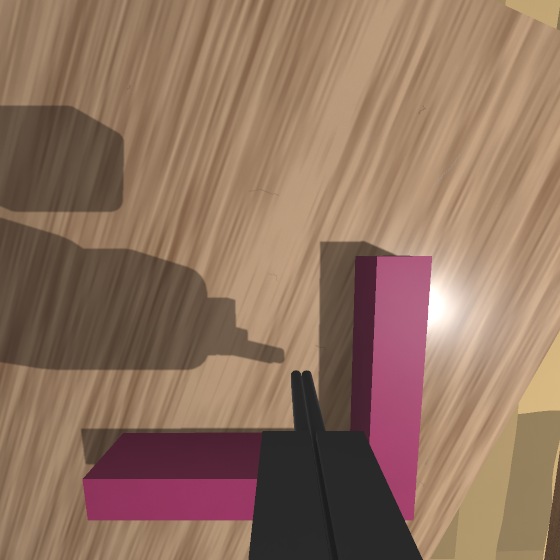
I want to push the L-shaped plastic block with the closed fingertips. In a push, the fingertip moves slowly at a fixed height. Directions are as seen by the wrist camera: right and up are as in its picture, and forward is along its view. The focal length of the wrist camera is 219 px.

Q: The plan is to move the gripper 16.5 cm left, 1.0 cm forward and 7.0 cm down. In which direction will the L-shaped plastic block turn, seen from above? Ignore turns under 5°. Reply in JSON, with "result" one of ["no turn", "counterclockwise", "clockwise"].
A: {"result": "no turn"}

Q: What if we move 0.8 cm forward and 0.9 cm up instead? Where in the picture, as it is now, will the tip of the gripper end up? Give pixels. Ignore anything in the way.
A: (299, 354)
